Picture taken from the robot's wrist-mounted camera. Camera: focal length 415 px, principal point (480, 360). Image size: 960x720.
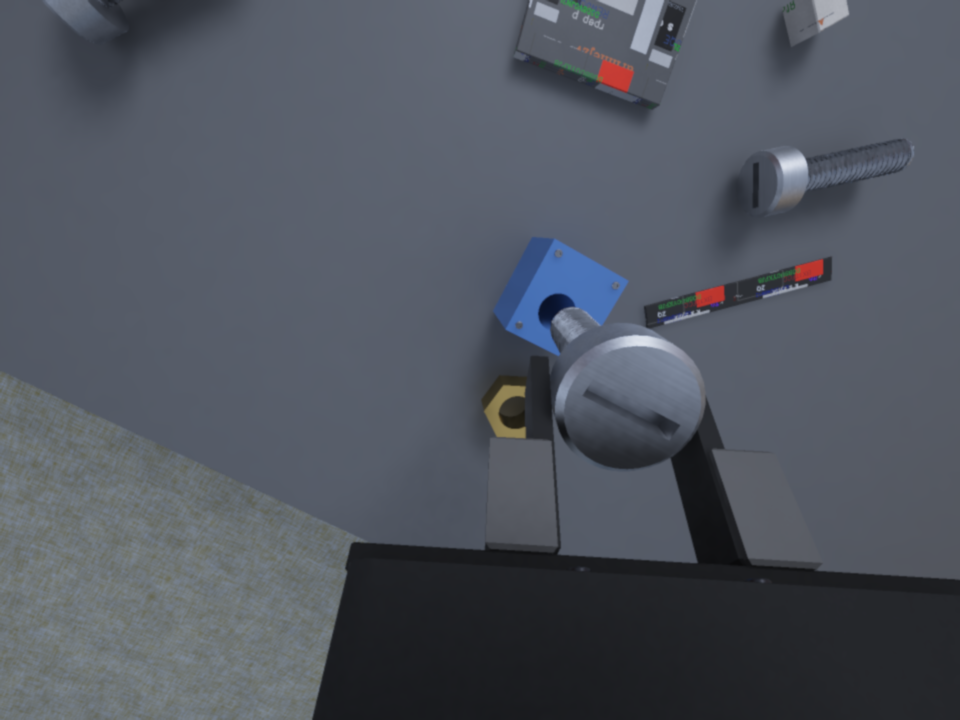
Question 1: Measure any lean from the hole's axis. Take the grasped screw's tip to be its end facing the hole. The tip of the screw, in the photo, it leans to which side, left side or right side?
right
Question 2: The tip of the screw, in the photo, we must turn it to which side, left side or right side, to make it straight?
left
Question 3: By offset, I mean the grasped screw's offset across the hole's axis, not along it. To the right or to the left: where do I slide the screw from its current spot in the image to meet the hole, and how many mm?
To the right, 3.5 mm
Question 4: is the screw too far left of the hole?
yes
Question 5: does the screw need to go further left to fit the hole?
no
